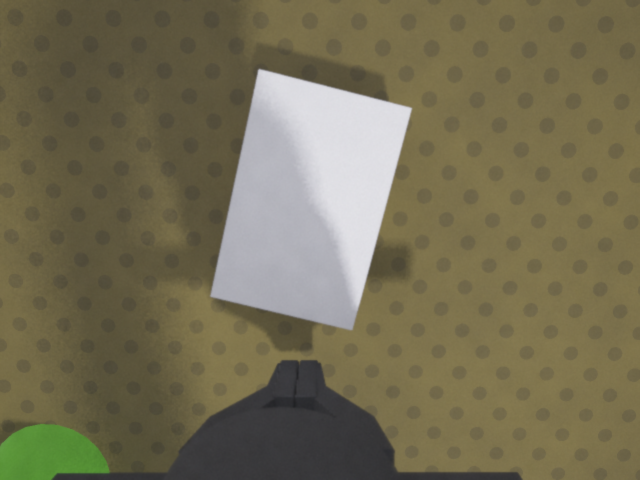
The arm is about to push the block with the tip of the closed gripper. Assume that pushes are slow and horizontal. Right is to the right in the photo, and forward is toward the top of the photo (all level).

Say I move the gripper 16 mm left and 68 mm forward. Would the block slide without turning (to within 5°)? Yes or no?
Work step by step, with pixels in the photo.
The push goes from [299, 385] to [260, 230].
In the photo, it goes mostly up.
The center of mass is at [309, 204].
The push's line passes left of the center of mass.
Pushing up, left of the center of mass, turns it clockwise.
Answer: No

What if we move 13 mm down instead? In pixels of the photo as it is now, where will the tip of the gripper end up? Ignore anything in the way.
[301, 372]

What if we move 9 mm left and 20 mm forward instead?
[279, 342]

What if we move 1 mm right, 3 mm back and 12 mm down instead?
[303, 378]
